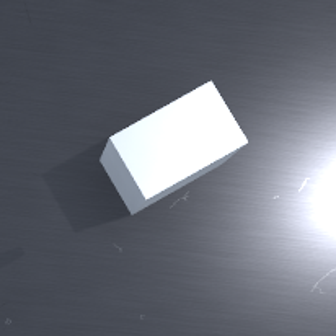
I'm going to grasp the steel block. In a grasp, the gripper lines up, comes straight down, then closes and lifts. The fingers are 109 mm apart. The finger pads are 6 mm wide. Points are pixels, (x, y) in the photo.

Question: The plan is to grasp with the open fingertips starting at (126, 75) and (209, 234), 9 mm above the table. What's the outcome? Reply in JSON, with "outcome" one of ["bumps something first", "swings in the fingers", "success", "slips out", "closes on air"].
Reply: {"outcome": "success"}
